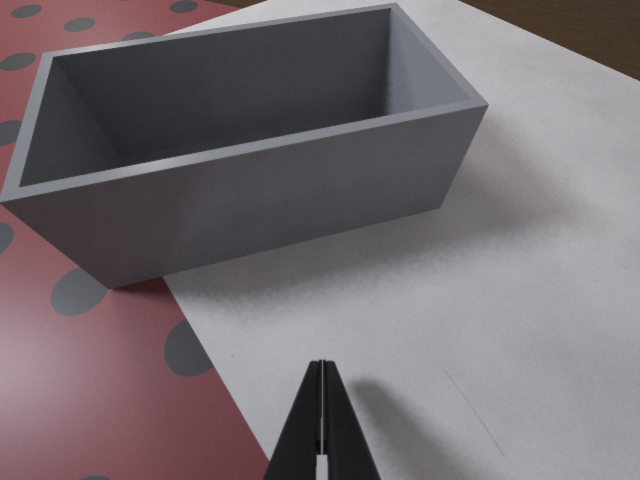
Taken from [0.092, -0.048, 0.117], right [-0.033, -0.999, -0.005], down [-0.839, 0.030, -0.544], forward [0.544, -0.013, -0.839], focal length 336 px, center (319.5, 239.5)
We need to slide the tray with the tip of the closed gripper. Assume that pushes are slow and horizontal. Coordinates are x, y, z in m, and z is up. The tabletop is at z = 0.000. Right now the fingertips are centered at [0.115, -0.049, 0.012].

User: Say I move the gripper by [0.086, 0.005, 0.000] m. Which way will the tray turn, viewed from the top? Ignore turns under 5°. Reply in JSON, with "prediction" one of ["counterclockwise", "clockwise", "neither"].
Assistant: {"prediction": "counterclockwise"}
